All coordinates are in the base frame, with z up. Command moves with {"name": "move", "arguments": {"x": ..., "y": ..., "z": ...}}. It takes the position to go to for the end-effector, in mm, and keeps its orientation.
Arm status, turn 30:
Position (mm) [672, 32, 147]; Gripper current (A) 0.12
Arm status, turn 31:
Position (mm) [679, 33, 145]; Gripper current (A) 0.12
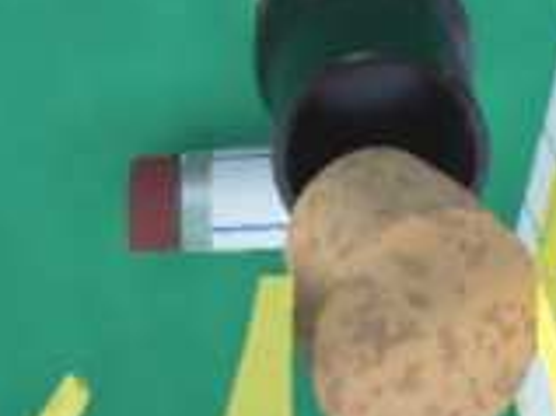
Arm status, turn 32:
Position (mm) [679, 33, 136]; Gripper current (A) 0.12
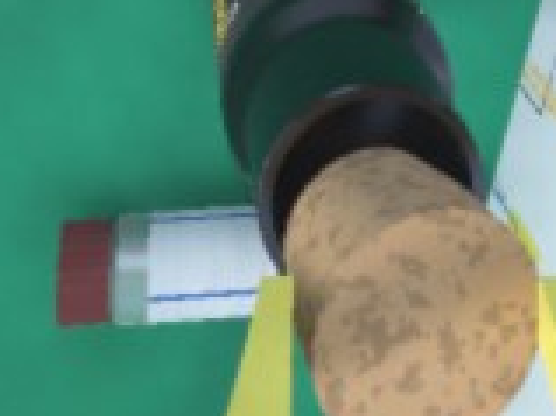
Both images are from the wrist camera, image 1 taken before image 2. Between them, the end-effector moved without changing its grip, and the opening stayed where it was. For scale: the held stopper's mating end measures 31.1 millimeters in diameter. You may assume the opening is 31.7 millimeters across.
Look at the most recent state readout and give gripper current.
0.12 A
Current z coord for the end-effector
136
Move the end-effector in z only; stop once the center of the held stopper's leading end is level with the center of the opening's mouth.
{"name": "move", "arguments": {"x": 679, "y": 33, "z": 133}}
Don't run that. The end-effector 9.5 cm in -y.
{"name": "move", "arguments": {"x": 679, "y": -62, "z": 136}}
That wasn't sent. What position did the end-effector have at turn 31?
[679, 33, 145]
